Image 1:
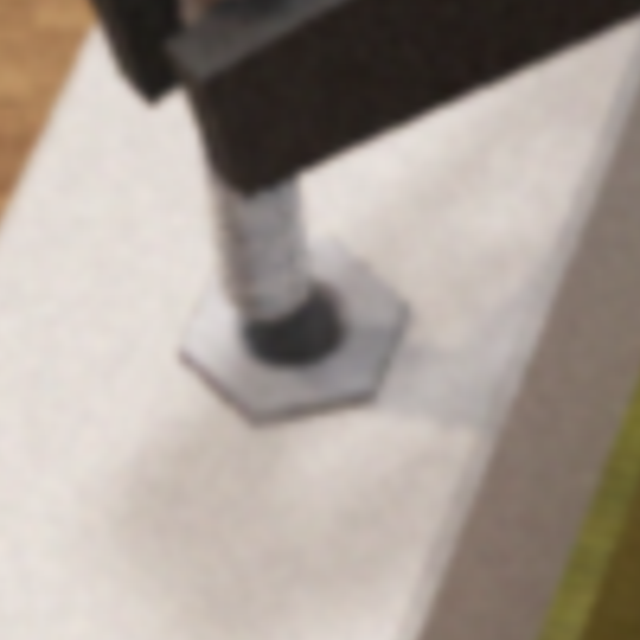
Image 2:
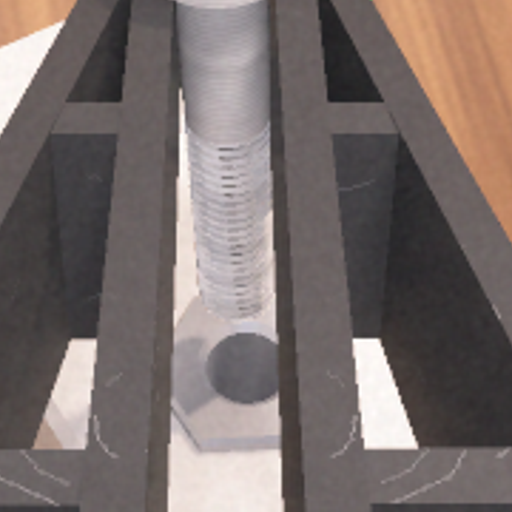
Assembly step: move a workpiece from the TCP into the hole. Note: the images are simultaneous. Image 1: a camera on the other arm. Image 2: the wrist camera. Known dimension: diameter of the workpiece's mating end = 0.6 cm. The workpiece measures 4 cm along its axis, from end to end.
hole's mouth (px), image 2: [246, 362]
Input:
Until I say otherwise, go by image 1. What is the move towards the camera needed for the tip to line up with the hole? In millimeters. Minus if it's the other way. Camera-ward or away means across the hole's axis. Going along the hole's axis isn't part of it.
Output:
-1.6
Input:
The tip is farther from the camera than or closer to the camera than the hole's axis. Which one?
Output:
closer
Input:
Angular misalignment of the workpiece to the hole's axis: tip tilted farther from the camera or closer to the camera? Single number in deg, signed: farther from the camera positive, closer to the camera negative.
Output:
1
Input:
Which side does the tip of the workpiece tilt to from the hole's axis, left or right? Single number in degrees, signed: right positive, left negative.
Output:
-2
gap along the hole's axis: 6.7 mm
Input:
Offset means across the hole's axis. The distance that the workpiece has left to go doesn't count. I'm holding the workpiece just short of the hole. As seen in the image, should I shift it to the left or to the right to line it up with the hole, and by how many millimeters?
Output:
To the right, 1.3 mm
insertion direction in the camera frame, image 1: [0.11, 0.52, 0.85]
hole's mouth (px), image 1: [292, 323]
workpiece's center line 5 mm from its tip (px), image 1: [259, 236]
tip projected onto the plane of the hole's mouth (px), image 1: [275, 346]
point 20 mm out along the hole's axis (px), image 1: [261, 128]
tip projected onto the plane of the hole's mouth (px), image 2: [236, 341]
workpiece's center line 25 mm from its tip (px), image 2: [225, 64]
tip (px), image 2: [237, 291]
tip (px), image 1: [264, 283]
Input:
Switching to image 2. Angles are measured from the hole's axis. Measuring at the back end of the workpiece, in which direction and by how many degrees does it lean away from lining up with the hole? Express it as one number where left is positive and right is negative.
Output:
+2°
